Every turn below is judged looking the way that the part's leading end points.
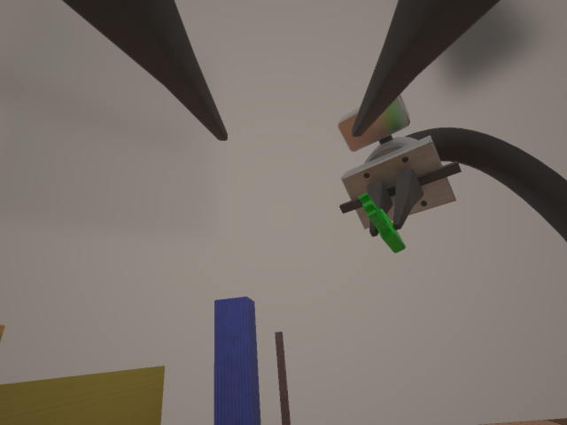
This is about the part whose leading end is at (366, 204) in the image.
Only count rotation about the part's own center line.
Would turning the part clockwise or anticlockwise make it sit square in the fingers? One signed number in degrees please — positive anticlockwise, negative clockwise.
+13.2

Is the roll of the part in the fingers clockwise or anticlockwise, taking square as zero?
Clockwise
